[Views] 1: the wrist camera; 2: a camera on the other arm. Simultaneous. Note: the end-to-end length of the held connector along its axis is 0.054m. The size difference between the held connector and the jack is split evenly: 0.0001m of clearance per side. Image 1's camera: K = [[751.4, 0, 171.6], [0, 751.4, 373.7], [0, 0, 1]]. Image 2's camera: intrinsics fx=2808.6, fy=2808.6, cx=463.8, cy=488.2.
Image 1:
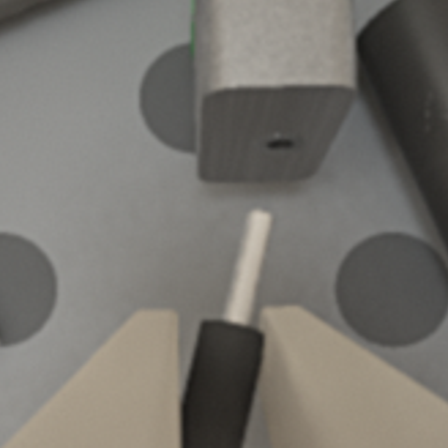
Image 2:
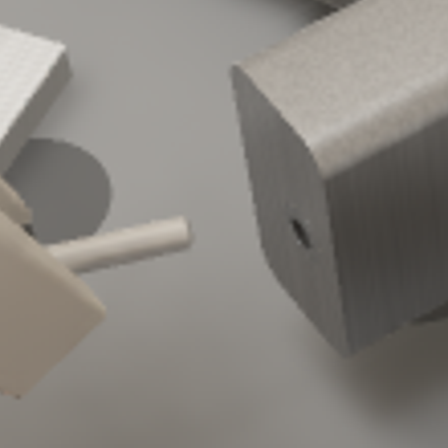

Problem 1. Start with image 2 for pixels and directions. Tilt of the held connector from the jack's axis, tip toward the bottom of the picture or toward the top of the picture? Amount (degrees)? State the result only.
15° down
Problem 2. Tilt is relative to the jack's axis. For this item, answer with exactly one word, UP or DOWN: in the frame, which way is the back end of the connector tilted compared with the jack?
UP
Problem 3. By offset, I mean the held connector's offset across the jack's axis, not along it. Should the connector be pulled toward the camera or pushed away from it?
pushed
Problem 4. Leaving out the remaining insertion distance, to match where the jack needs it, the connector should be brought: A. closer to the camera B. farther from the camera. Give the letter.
B
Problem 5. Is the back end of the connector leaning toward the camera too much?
No
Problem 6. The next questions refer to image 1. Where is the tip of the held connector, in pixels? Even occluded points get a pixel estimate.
(261, 213)
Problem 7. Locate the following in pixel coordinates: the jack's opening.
(280, 144)
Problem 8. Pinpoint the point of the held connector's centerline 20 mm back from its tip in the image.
(230, 343)
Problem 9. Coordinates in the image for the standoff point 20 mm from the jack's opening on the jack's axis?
(284, 272)
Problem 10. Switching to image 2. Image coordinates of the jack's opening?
(301, 233)
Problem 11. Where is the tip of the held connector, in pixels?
(190, 231)
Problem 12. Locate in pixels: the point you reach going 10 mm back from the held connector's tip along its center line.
(106, 250)
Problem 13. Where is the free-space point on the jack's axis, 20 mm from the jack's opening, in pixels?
(156, 311)
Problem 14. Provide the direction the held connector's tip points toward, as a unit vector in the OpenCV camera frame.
[0.95, -0.24, 0.22]
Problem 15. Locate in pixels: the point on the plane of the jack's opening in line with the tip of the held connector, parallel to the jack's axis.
(280, 184)
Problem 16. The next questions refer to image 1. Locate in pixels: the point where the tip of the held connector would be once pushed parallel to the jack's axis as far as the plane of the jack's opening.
(259, 131)
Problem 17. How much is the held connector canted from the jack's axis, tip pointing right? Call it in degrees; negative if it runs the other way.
14
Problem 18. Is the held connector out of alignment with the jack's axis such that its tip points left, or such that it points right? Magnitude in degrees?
14° right
